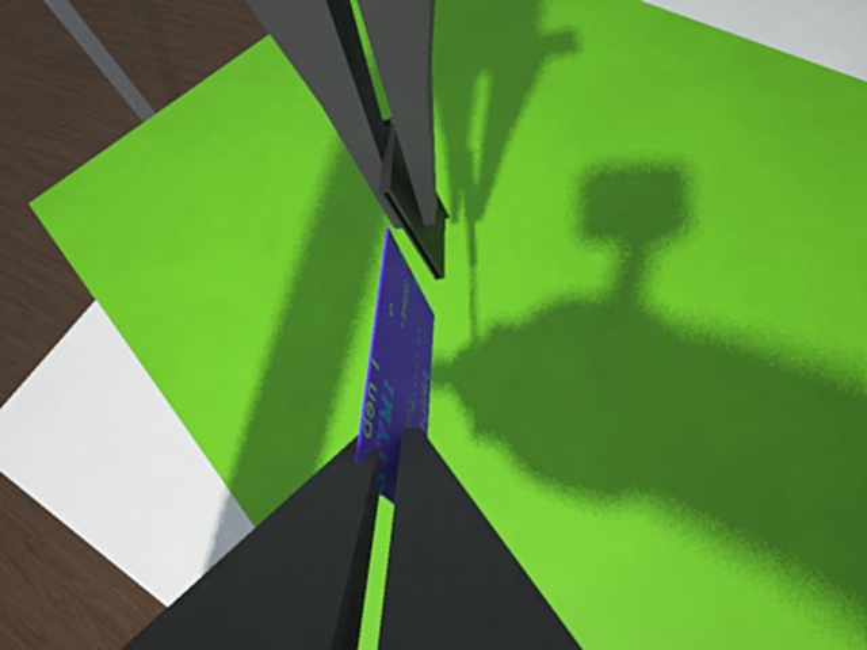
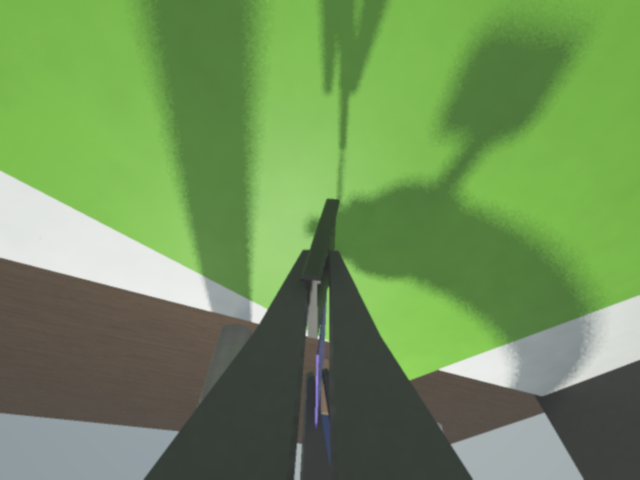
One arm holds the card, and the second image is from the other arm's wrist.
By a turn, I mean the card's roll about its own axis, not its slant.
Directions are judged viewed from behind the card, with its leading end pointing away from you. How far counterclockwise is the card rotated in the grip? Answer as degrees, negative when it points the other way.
19
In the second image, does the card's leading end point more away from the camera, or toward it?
toward
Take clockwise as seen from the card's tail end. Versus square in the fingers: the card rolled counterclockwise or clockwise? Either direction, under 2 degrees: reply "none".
counterclockwise
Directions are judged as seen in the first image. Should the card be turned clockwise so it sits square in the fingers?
yes
